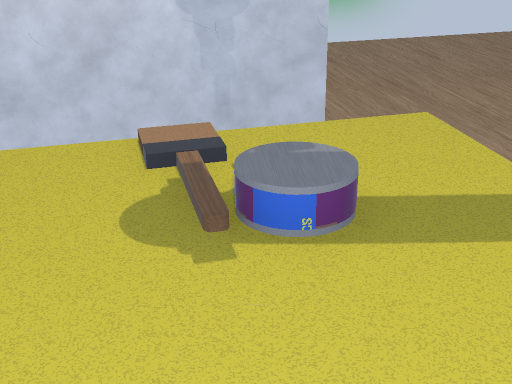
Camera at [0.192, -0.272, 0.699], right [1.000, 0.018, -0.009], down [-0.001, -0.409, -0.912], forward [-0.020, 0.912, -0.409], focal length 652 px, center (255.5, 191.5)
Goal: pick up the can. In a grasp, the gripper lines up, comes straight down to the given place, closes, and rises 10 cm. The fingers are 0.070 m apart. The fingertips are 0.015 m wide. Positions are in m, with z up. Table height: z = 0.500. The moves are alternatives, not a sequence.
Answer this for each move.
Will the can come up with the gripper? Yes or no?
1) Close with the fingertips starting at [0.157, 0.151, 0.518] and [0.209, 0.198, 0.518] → No
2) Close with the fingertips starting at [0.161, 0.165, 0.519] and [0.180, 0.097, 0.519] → No
